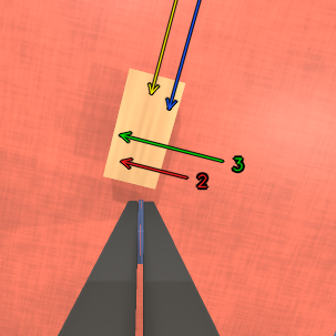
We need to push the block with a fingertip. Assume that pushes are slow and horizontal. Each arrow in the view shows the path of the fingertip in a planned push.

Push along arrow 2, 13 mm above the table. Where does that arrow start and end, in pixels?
From (186, 177) to (121, 161)

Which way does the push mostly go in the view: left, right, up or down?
left

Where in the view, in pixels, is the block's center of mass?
(142, 127)

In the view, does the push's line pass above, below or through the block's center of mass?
Below it

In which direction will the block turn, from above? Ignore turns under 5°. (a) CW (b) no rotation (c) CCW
a
